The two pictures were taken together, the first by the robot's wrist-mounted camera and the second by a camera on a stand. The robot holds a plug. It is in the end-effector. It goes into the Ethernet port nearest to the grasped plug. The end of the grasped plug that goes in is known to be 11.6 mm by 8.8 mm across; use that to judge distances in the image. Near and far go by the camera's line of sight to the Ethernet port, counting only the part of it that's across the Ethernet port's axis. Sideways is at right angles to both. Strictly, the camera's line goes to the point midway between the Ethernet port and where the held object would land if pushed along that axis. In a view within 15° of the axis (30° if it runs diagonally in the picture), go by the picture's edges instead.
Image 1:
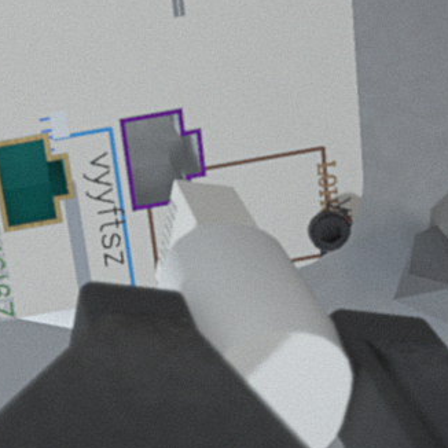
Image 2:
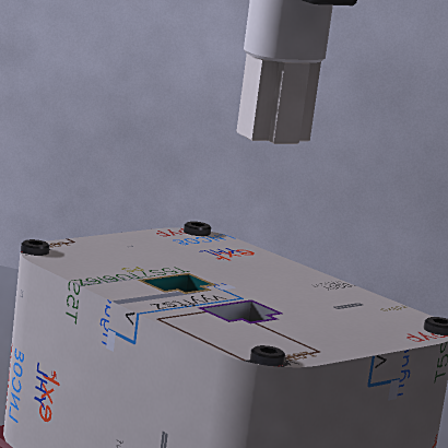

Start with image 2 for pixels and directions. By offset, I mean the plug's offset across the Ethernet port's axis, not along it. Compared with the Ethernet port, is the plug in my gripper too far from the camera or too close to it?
It's too far from the camera.
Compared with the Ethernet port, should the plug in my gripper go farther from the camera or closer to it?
It should go closer to the camera.
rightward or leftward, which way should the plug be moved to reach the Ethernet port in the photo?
leftward
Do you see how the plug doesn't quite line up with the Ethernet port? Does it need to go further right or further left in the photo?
It needs to go further left.
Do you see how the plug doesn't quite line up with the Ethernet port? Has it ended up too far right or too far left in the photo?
It's ended up too far right.
